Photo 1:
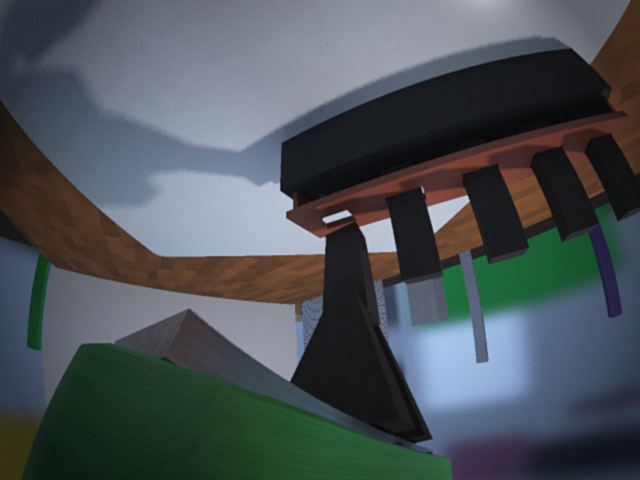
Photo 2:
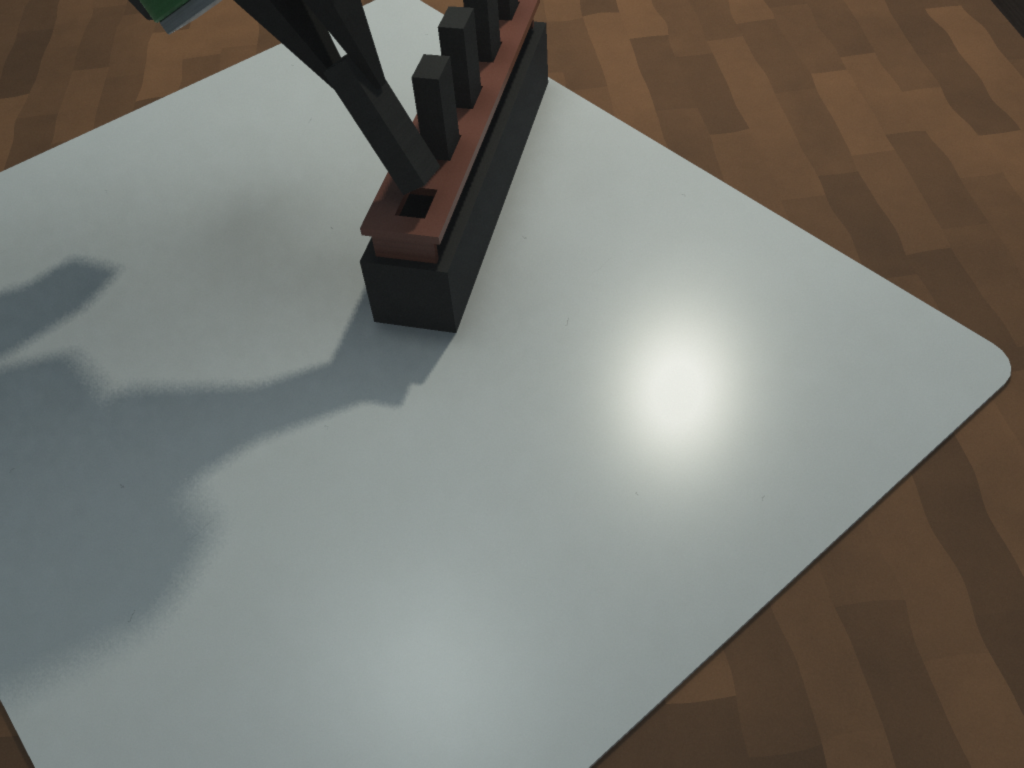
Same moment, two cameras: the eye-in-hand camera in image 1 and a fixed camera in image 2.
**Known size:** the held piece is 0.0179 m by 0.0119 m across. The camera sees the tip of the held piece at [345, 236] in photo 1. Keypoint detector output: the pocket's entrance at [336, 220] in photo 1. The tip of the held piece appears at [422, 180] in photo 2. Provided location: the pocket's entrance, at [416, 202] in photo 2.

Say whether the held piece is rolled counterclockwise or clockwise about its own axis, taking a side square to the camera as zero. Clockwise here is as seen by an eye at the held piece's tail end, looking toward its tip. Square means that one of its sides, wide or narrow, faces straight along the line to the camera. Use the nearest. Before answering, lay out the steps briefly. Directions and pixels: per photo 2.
Across its tip, its midline runs from [411, 185] to [432, 175]
Square to the camera, that would run from [410, 188] to [433, 173]
So it's rolled about 34° clockwise
Final answer: Clockwise

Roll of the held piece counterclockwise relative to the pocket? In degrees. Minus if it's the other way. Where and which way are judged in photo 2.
-1

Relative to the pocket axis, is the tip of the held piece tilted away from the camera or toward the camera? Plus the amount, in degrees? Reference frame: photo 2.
Toward, 25 degrees

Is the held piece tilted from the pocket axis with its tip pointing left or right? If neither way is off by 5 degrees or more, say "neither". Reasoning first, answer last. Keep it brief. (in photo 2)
Tip at [422, 180]
50 mm back along its center line: [354, 76]
If it were straight, that would be at [405, 77]
The difference has a component of 50.6 px left
At about 2.54 px/mm, that's 50.6 / 2.54 = 19.9 mm
Its tail end leans asin(19.9 / 50) = 23° that way, so its tip points right
Final answer: Right

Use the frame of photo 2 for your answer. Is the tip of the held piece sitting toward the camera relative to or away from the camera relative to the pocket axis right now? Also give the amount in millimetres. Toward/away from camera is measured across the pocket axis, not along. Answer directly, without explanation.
Away, 1.9 mm

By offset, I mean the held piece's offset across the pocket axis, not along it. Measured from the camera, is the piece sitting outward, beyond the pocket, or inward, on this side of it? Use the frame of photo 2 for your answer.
Outward
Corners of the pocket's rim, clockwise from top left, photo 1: [314, 221], [346, 210], [357, 220], [327, 229]
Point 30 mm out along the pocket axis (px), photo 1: [341, 273]
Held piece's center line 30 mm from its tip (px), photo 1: [348, 273]
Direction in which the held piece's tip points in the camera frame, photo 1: [0.04, -0.56, 0.83]
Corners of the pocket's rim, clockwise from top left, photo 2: [408, 186], [437, 189], [424, 218], [394, 215]
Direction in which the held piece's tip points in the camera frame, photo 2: [0.50, 0.76, 0.41]
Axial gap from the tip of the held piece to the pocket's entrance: 9.4 mm
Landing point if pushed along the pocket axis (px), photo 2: [424, 198]
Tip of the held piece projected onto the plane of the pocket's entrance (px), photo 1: [343, 220]
